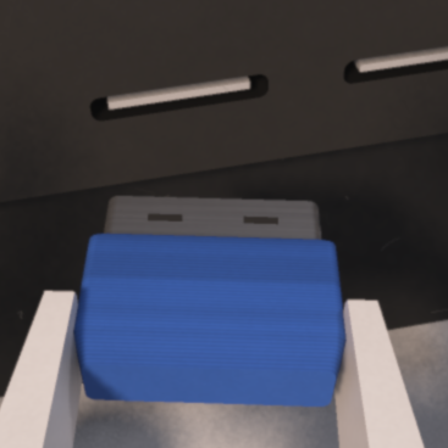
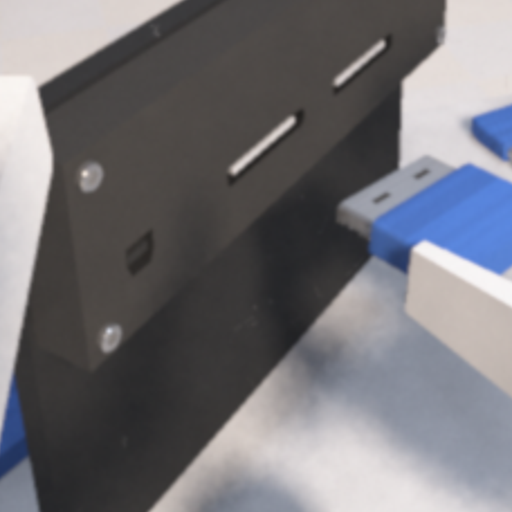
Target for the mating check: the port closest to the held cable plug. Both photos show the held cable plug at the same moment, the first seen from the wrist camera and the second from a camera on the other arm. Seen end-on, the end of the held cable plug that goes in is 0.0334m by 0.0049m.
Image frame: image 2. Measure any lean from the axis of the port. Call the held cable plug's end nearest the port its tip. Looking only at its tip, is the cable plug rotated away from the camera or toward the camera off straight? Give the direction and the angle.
Away from the camera, 8.1°
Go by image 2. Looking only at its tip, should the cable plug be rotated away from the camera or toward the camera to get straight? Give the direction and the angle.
Toward the camera, 8.1°
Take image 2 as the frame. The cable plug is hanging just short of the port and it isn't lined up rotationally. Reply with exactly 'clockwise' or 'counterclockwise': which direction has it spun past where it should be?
clockwise
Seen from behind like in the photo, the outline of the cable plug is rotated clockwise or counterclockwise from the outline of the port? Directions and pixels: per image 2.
clockwise
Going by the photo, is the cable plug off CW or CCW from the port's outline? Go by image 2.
It's off 4.3° CW.
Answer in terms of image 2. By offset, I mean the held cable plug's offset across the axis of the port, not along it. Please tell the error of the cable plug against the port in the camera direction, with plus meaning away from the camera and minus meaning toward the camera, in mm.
+1 mm
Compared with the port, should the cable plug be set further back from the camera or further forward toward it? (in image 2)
Further forward
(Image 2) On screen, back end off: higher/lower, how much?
Lower, 7.8°
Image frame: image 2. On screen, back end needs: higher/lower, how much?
Higher, 7.8°
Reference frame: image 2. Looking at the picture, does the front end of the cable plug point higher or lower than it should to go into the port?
higher
